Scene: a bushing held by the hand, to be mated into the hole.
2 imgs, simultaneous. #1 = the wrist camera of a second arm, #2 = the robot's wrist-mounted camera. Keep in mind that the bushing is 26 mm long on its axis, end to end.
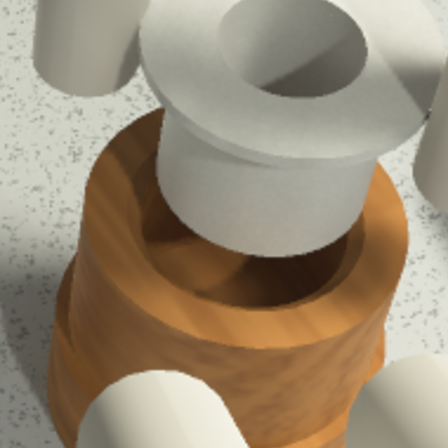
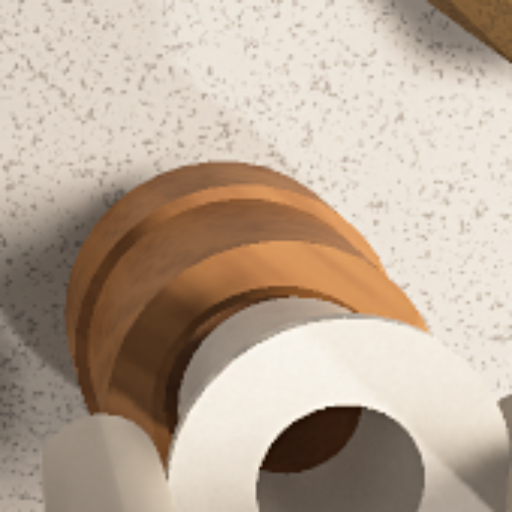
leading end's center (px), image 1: [261, 174]
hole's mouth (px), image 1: [245, 215]
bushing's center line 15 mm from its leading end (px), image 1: [278, 99]
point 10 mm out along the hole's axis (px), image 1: [256, 168]
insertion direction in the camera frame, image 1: [-0.02, 0.64, 0.77]
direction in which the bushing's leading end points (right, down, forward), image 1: [-0.01, 0.64, 0.77]
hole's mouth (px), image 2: [274, 405]
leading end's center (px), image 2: [289, 404]
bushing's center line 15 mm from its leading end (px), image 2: [317, 449]
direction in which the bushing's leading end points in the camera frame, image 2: [-0.05, -0.26, 0.96]
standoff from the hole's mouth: 6.4 mm
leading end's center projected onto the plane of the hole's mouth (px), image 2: [278, 387]
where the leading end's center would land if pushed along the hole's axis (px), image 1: [253, 203]
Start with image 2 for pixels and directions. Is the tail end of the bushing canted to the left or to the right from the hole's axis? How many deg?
0 degrees
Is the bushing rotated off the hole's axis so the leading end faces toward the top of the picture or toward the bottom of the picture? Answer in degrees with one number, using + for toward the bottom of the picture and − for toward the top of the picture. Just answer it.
0
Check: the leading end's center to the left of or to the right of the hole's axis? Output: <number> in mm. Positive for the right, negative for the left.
0.4
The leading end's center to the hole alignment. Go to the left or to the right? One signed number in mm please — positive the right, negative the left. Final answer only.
-0.4
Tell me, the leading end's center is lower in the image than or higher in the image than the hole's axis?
higher
